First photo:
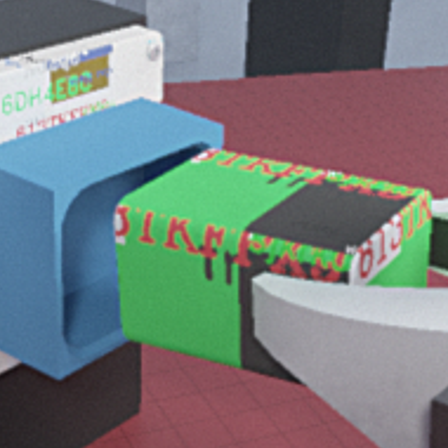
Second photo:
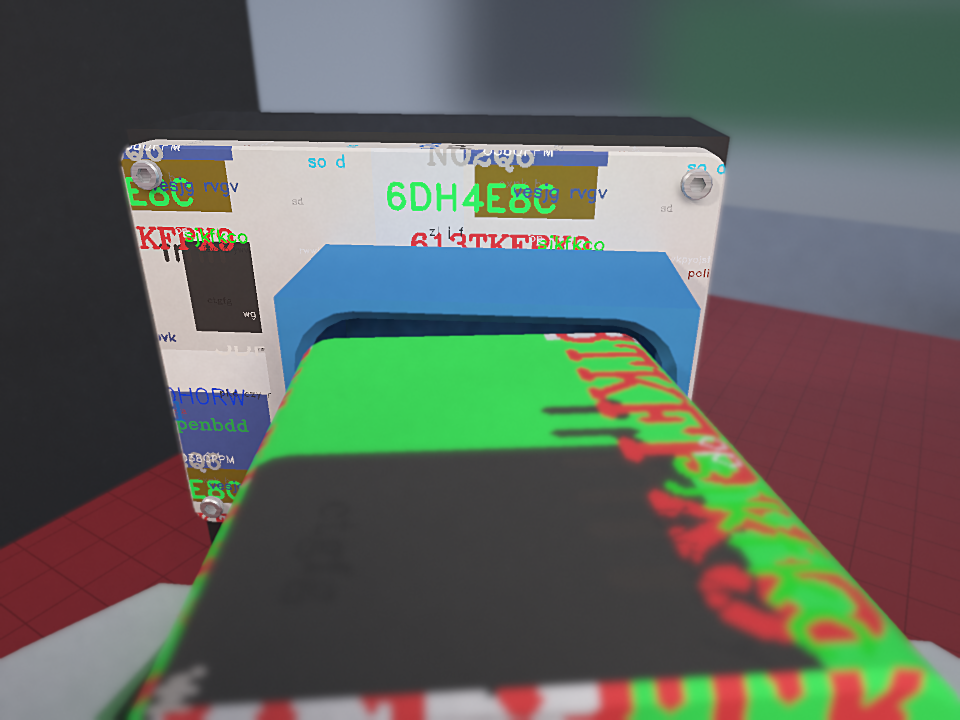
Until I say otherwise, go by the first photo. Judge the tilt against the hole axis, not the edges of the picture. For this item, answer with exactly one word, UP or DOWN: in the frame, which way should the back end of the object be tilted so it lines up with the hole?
DOWN
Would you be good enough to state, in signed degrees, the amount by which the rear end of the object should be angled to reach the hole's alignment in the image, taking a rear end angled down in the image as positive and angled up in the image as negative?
+9°
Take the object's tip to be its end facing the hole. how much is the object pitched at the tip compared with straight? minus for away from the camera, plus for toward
+4°
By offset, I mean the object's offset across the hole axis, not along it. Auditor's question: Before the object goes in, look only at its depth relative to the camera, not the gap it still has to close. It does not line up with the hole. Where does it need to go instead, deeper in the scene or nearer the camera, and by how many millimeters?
Deeper in the scene, 4 mm
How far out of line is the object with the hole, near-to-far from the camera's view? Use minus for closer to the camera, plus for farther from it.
-4 mm
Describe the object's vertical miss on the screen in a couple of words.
Too far up
